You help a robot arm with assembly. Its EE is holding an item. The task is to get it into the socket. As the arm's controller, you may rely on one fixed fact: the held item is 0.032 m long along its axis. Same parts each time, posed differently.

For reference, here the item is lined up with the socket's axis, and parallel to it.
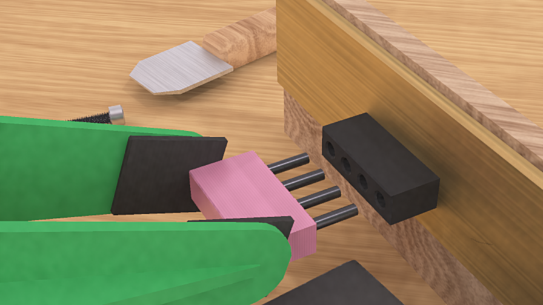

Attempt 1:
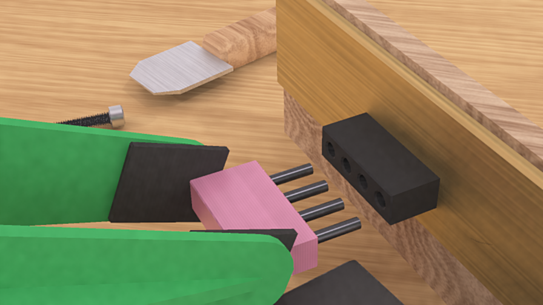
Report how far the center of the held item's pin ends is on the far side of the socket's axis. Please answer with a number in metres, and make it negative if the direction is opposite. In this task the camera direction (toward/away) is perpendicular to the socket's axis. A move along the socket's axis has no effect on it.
-0.0038

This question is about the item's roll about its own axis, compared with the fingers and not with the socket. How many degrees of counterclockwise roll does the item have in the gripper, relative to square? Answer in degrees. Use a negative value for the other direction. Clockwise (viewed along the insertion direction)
0

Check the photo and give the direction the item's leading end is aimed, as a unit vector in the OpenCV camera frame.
[0.90, -0.28, 0.34]

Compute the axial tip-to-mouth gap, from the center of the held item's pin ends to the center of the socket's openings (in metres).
0.0091 m

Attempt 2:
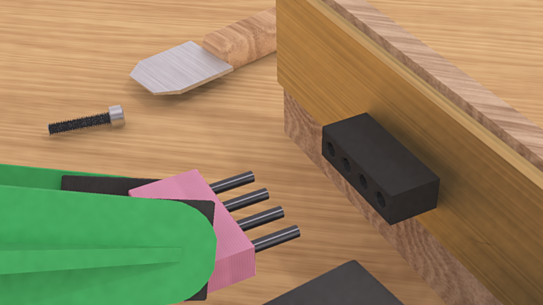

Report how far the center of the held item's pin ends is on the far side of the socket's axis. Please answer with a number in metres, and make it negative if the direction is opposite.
0.0000

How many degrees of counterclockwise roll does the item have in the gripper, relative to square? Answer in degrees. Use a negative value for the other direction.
-27

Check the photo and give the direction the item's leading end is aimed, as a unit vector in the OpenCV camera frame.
[0.89, -0.29, 0.36]

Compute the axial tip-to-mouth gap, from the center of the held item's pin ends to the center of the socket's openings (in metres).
0.0233 m

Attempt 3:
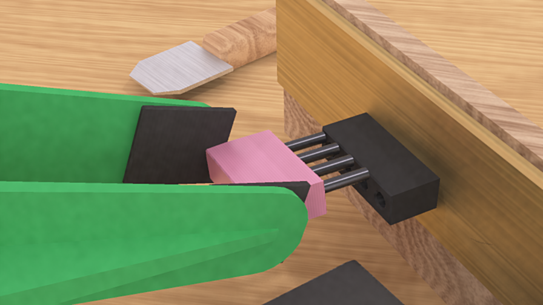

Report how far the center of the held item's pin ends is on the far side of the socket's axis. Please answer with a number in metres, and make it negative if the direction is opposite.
-0.0012

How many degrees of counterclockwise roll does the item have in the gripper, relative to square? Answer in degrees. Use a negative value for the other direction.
11

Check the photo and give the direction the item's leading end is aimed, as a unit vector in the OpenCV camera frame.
[0.92, -0.28, 0.29]

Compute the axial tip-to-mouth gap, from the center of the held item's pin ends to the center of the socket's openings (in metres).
0.0013 m

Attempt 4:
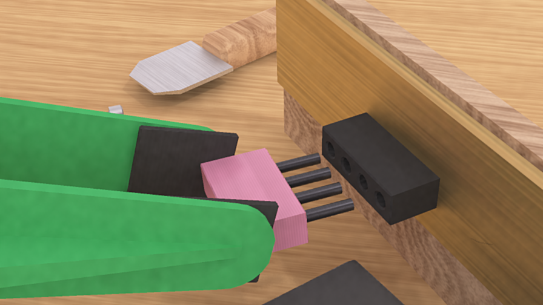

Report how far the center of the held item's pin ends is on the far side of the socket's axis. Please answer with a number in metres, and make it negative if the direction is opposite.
0.0038

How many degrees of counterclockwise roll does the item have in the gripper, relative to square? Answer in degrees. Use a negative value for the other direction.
0

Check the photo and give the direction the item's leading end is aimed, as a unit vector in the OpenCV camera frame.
[0.95, -0.24, 0.20]

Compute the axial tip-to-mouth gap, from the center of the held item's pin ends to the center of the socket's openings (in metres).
0.0040 m
